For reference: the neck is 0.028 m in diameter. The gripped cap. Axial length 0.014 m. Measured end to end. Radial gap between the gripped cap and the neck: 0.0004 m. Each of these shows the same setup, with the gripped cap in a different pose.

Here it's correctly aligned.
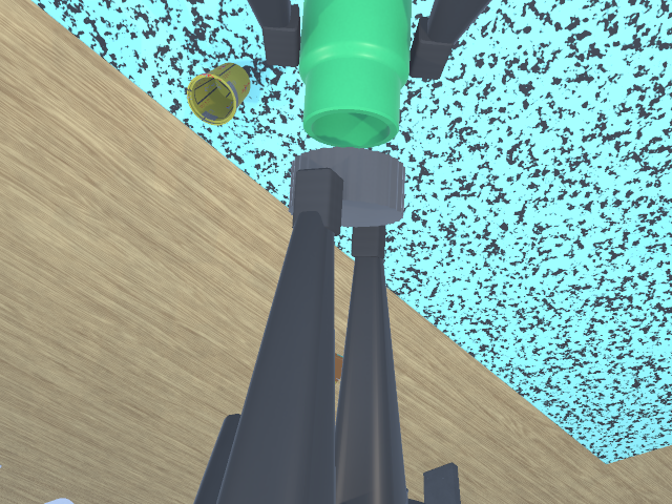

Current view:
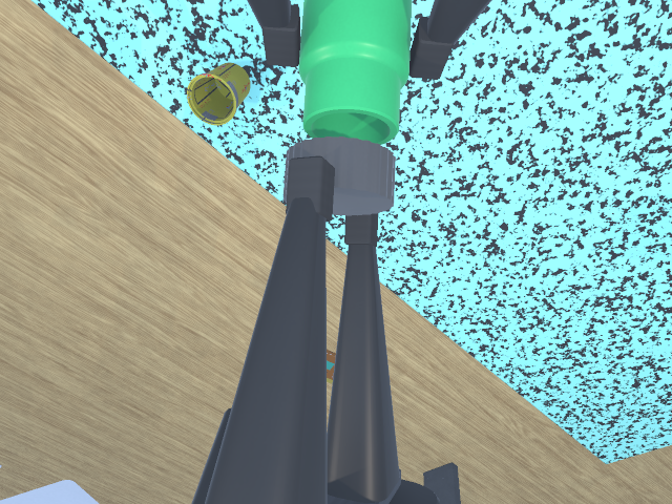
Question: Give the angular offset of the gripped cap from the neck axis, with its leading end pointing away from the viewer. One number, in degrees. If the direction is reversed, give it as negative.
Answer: 0
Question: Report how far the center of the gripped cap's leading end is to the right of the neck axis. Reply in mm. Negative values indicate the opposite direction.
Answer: -2.4
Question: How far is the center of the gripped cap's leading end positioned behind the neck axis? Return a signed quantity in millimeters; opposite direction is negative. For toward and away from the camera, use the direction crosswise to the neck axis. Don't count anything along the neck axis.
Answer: +4.0
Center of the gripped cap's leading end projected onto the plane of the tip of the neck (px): (342, 136)
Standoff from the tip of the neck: 7.0 mm

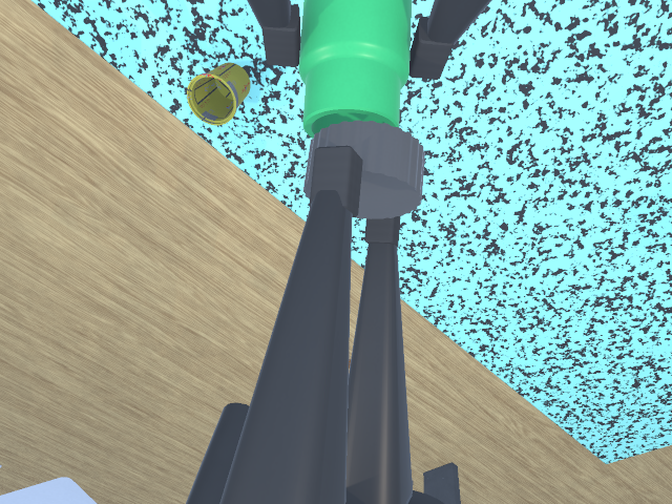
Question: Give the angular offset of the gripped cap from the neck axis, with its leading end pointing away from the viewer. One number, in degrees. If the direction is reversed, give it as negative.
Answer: +8
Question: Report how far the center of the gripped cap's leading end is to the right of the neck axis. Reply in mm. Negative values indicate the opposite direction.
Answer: +5.0
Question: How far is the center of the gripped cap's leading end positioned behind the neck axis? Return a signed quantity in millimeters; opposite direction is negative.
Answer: -2.2
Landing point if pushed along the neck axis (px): (367, 128)
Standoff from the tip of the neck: 7.4 mm

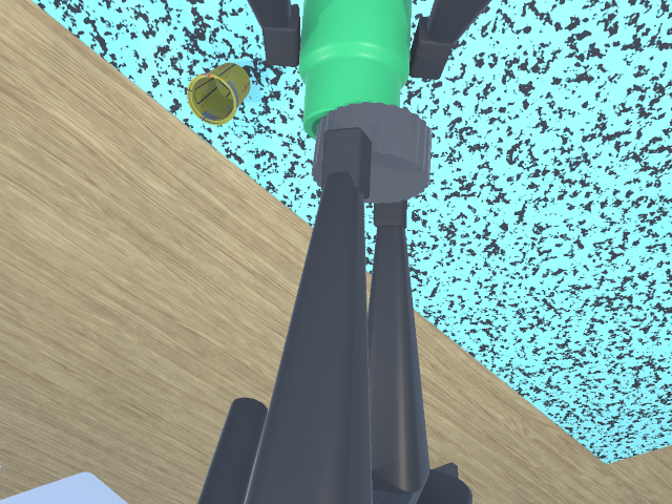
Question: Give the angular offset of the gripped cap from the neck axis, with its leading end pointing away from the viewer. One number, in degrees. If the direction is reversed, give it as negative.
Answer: +8
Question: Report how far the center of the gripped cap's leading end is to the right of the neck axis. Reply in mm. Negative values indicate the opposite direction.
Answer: +6.7
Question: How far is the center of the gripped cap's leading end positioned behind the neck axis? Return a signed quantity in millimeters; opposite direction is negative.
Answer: -2.1
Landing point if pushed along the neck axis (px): (374, 128)
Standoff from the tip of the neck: 2.4 mm

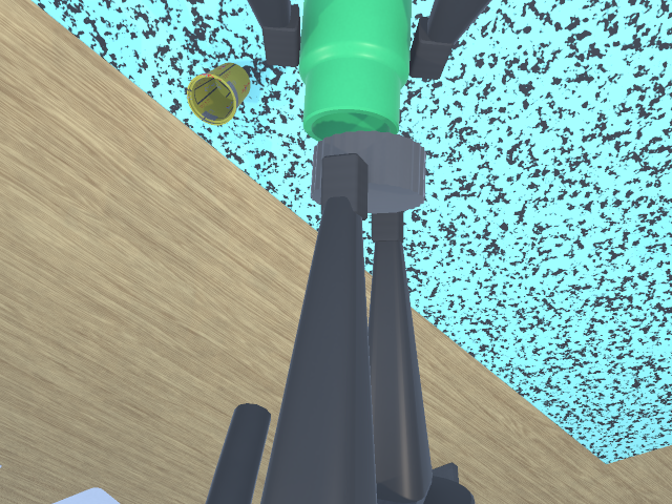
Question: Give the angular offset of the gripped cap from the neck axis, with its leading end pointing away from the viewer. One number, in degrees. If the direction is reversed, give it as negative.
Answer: 0
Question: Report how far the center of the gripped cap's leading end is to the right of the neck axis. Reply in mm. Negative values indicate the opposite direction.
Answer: +5.8
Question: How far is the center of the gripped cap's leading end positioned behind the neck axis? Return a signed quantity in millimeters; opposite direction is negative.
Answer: +0.9
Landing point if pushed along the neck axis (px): (370, 133)
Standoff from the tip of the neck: 6.5 mm

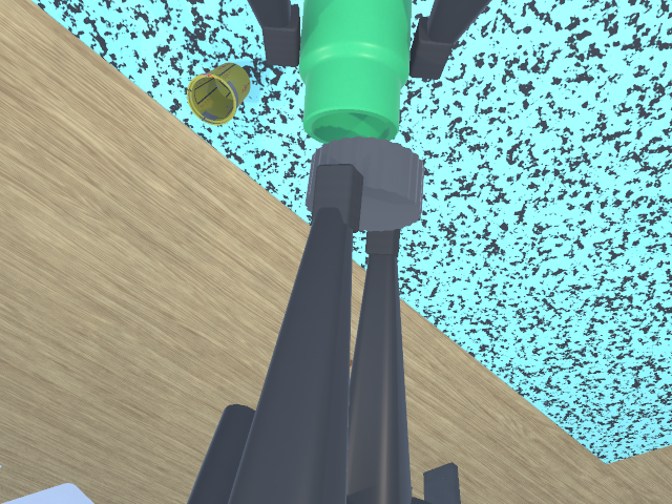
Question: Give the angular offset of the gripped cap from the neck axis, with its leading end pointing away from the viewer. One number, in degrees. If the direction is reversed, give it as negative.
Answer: +8
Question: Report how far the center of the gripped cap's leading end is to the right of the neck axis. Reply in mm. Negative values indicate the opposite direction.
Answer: +5.4
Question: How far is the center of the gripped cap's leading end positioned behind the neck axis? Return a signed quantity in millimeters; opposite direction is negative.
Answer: +0.4
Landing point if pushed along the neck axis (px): (368, 132)
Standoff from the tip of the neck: 10.6 mm

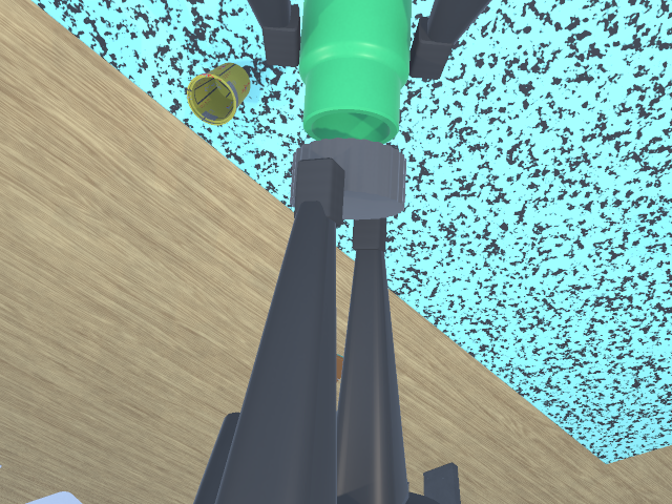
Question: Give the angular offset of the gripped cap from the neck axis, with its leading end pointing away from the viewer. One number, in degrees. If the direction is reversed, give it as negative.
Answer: 0
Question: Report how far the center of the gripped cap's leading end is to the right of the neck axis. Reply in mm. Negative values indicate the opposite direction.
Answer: +0.2
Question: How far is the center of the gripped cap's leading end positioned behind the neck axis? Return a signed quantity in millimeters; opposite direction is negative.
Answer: -0.1
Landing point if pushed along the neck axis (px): (351, 130)
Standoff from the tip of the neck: 9.1 mm

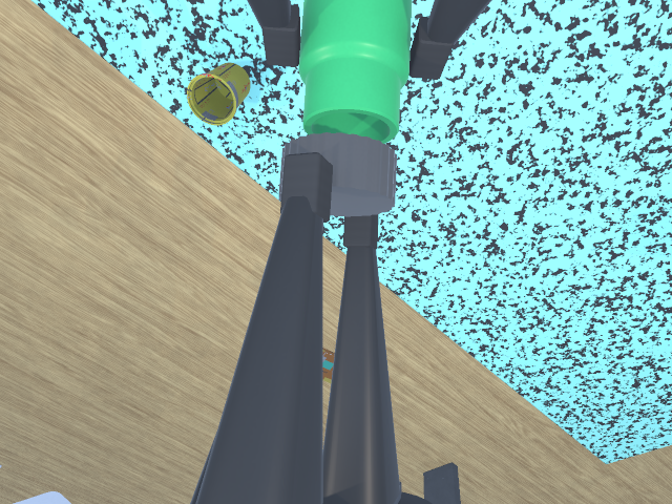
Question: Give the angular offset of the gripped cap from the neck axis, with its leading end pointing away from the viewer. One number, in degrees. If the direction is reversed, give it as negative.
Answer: 0
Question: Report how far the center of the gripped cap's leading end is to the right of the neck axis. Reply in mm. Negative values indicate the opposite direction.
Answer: -2.7
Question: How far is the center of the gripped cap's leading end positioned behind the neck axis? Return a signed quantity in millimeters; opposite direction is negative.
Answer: -1.8
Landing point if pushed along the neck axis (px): (341, 127)
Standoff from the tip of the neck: 8.6 mm
